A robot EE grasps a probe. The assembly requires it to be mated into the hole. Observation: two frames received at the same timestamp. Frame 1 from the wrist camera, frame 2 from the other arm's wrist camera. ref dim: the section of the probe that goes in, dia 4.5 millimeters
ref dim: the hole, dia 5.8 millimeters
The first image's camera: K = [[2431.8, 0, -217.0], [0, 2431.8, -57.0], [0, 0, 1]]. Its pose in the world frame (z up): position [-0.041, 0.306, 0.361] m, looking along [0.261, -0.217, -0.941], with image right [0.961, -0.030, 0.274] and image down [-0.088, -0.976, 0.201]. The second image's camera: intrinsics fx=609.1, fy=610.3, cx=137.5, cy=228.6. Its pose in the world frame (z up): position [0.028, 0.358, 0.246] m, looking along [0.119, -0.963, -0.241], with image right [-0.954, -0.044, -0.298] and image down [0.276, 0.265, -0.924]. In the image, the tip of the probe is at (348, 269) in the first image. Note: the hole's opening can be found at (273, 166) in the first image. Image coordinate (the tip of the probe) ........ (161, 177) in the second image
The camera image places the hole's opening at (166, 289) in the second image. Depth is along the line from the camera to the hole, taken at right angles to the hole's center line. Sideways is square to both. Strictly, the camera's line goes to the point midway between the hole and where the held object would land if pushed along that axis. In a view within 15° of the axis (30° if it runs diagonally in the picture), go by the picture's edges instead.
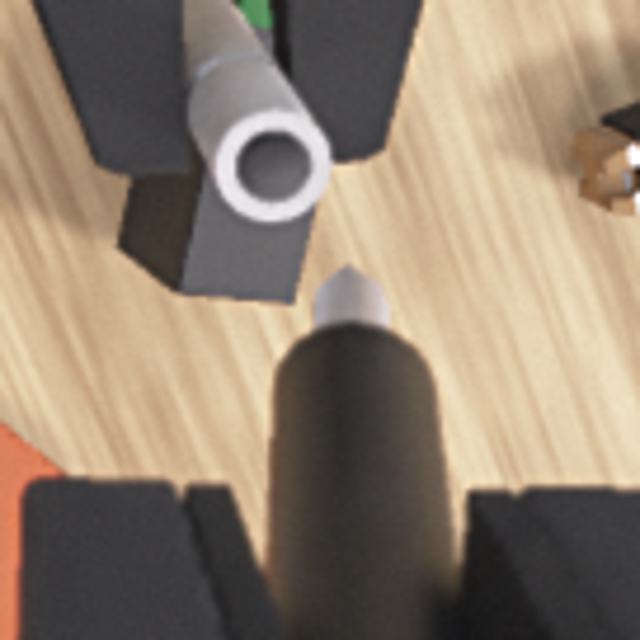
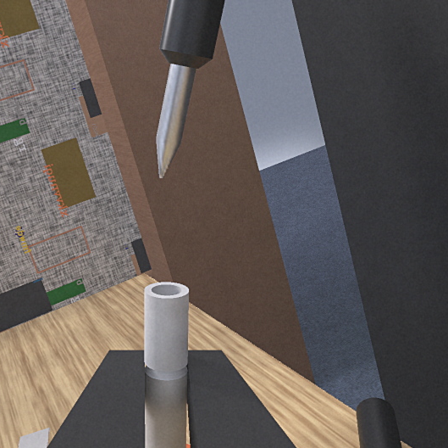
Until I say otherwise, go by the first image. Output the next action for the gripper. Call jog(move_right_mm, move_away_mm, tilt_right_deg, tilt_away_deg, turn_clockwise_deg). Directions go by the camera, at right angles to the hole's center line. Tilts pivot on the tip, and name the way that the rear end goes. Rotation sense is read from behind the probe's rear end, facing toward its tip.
jog(-0.9, -0.7, 9, 6, 0)

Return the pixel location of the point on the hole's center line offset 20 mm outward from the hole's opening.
(327, 260)

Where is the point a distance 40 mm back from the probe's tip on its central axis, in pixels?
(360, 540)

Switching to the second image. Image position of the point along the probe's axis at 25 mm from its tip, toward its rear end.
(189, 33)

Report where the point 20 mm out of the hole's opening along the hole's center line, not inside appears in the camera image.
(167, 185)

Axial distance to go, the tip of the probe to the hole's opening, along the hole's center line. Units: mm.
21 mm

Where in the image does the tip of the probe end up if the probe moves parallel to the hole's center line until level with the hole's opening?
(160, 289)

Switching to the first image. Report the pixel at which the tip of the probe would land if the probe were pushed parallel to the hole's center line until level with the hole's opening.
(288, 168)
